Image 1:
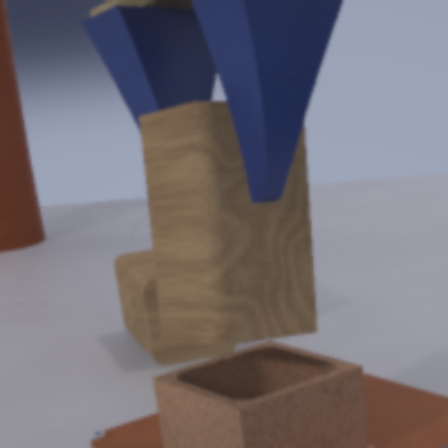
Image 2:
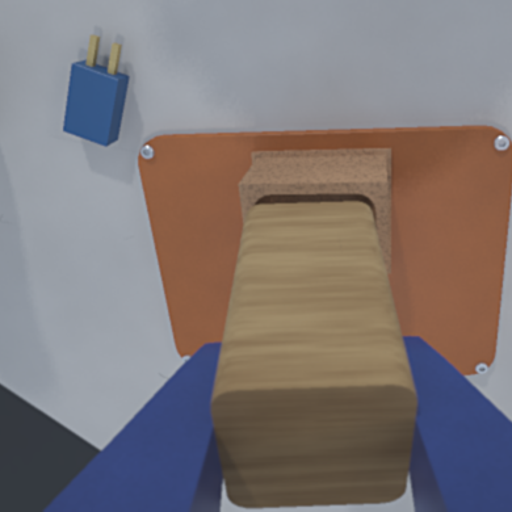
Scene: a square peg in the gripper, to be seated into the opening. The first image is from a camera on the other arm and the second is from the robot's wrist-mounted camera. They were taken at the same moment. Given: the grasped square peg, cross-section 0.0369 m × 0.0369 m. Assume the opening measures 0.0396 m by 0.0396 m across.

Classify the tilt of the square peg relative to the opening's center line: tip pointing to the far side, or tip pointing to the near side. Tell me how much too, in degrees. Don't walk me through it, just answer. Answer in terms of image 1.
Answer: near side, 10°

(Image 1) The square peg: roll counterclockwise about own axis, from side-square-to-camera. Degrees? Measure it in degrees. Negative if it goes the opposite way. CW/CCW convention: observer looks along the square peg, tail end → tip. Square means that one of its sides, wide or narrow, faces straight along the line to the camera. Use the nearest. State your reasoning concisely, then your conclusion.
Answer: Across its tip, its midline runs from [185, 343] to [289, 329]
Square to the camera, that would run from [178, 340] to [299, 331]
So it's rolled about 32° counterclockwise
Final answer: 32

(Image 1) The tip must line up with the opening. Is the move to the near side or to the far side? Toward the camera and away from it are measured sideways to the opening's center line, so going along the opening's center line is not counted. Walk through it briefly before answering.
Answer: Image 1: tip at [239, 336], opening at [256, 371]
Image 2: tip at [310, 255], opening at [316, 249]
Let g be the gap along the axis, d the offset away from image 1's camera, and s the offset to the right in image 1
s ≈ -3.9 mm
In image 1 it looks 11.2 mm out along the axis: 0.95 g + 0.3 d = 11.2
In image 2 it looks -1.4 mm across the axis (right is positive): 0.94 d - 0.34 s = -1.4
Solving: g = 12.7 mm, d = -2.9 mm
Final answer: far side

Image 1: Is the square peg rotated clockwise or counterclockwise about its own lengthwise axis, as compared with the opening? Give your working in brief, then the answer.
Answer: Across its tip, its midline runs from [185, 343] to [289, 329]
Matched to the opening, that would run from [187, 343] to [287, 329]
So it's rolled about 3° clockwise
Final answer: clockwise
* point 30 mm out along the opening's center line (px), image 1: [244, 274]
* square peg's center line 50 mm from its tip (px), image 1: [224, 160]
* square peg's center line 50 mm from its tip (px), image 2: [314, 393]
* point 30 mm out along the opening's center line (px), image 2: [304, 301]
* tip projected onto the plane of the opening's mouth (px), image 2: [314, 236]
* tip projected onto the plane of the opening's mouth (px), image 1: [243, 376]
